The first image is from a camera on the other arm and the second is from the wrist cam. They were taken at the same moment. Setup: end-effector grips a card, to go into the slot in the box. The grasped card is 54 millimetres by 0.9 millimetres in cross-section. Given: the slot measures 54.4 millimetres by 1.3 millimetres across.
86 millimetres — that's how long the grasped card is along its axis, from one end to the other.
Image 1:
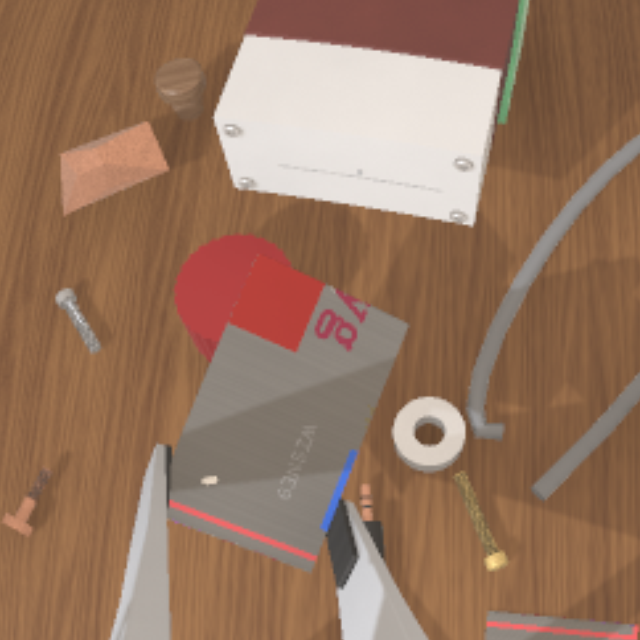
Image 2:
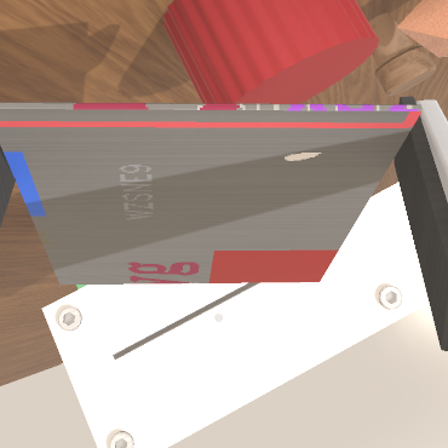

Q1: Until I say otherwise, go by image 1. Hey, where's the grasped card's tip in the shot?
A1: (335, 288)

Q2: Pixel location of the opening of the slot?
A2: (360, 177)

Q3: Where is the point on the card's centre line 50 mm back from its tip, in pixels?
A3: (275, 434)

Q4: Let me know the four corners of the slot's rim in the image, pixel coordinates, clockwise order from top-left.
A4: (282, 164), (439, 189), (439, 191), (282, 167)

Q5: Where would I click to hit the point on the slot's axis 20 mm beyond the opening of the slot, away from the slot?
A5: (346, 227)

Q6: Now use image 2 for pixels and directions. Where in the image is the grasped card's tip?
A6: (191, 281)

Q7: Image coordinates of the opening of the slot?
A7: (212, 304)

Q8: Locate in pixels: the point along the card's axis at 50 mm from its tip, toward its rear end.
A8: (198, 202)

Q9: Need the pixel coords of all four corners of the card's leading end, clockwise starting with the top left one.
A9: (67, 280), (312, 278), (312, 282), (67, 285)

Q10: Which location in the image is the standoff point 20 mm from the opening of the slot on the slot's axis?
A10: (209, 303)

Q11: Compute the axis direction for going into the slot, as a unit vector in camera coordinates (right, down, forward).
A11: [0.01, 0.34, 0.94]

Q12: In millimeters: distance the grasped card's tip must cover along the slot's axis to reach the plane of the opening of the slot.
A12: 40 mm

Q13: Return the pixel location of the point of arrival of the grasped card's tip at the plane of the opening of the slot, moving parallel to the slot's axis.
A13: (201, 288)

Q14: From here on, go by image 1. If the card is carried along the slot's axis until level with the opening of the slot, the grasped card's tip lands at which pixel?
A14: (363, 185)

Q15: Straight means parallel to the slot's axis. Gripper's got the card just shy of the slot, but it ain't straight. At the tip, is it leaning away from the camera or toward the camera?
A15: Toward

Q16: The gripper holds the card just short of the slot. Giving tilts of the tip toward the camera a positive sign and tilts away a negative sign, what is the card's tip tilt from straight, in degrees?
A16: +10°

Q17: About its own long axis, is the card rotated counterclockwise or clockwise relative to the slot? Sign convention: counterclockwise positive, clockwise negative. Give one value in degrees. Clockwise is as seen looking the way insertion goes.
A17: -26

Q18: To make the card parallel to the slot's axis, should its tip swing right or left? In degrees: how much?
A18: Left, 8°

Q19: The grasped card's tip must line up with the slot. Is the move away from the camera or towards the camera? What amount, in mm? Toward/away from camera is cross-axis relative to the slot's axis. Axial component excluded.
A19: Towards, 5 mm

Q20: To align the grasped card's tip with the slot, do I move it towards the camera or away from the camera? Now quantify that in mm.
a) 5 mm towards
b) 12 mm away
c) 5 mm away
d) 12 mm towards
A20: a

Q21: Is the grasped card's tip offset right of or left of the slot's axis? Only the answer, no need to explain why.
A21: Right

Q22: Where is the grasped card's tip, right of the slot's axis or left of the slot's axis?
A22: Right
